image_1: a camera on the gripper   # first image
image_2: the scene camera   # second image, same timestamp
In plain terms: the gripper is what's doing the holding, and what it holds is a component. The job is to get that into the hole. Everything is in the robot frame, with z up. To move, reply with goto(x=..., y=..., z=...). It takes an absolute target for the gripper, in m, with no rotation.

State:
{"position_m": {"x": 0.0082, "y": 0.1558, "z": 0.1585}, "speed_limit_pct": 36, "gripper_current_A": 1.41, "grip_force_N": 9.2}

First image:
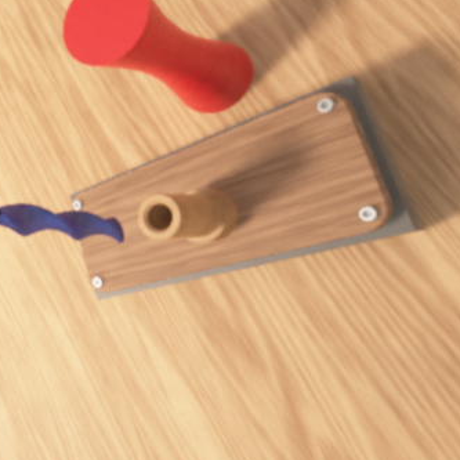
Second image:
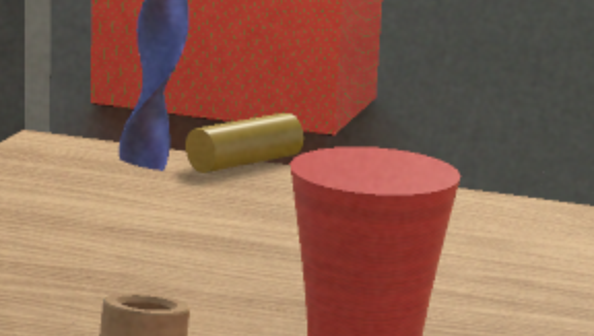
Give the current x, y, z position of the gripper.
{"x": 0.0082, "y": 0.1558, "z": 0.1585}
